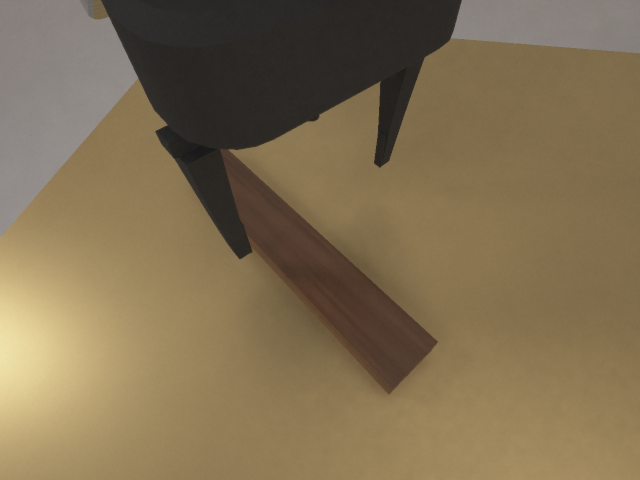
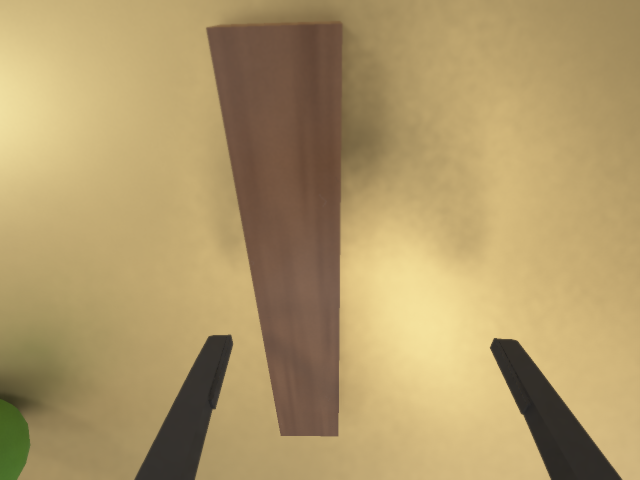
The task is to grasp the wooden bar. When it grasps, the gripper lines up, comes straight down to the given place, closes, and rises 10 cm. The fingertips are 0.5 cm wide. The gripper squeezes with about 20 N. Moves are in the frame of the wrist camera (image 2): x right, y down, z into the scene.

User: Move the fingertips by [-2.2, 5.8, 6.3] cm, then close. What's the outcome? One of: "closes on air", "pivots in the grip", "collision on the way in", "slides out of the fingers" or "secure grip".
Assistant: secure grip

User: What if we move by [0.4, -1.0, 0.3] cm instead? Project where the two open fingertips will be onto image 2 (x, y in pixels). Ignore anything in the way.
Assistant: [245, 306] and [497, 309]
